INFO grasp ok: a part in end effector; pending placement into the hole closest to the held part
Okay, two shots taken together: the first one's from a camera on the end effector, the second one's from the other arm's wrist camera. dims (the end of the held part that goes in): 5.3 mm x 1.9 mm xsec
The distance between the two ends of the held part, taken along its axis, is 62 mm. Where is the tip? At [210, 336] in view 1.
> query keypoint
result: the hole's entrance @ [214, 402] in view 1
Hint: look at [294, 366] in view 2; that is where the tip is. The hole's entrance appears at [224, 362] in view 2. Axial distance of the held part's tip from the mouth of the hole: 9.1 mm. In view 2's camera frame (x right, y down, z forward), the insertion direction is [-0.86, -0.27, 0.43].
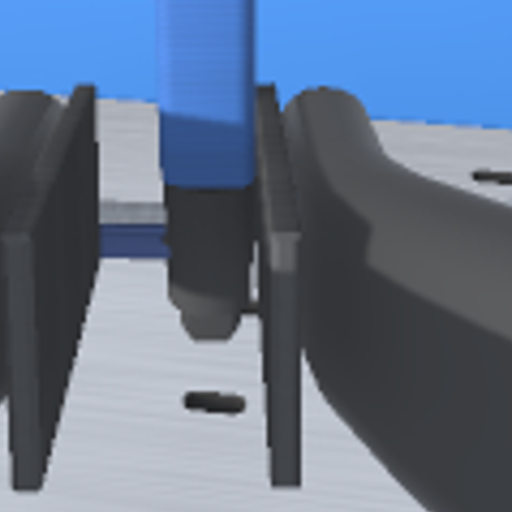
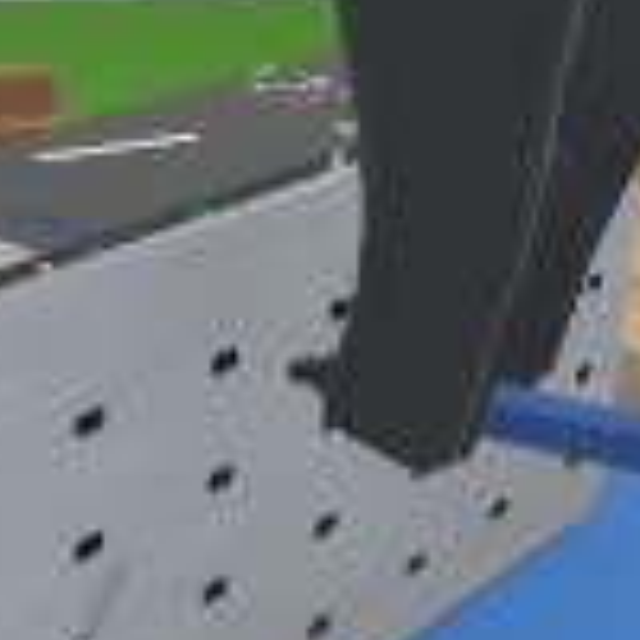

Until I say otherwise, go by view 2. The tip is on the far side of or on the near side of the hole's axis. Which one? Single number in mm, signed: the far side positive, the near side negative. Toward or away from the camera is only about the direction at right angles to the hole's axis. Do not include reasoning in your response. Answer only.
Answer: 0
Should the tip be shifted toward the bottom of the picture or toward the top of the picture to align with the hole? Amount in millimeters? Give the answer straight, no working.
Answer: down, 1 mm
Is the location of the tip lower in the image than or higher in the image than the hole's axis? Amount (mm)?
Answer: higher, 1 mm
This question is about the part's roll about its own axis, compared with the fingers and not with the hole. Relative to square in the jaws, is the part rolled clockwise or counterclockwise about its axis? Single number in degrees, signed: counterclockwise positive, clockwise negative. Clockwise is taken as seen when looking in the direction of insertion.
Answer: -4
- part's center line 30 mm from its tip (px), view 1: [205, 40]
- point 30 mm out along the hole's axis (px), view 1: [210, 131]
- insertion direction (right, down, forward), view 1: [0.00, 0.88, 0.48]
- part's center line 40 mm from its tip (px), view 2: [625, 439]
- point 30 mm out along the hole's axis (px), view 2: [461, 414]
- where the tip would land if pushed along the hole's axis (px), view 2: [225, 351]
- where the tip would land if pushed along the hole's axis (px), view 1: [212, 412]
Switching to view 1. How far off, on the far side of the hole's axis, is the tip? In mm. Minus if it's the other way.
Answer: -1
